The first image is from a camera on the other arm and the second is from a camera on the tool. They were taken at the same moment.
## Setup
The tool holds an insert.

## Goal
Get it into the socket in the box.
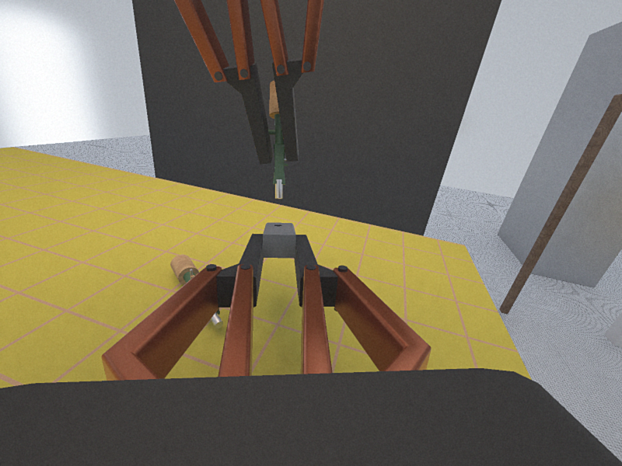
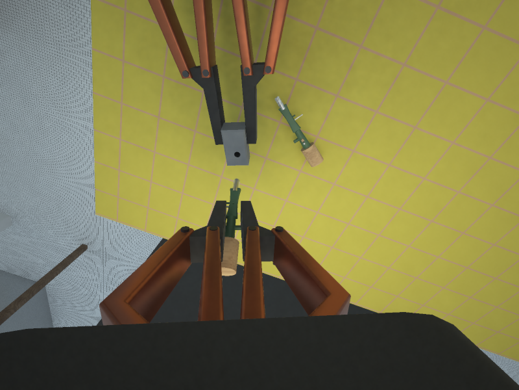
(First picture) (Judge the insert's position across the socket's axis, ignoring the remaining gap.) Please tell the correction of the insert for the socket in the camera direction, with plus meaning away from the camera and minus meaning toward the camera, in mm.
-15 mm

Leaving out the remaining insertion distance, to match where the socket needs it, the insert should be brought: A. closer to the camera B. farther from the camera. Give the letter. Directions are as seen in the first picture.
A

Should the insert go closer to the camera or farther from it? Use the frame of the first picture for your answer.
Closer

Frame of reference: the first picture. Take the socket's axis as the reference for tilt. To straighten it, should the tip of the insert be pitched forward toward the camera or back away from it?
The tip should be pitched back away from the camera.

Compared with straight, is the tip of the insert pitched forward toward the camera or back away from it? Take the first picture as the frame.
The tip is pitched forward toward the camera.

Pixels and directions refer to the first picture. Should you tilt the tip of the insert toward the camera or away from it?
away
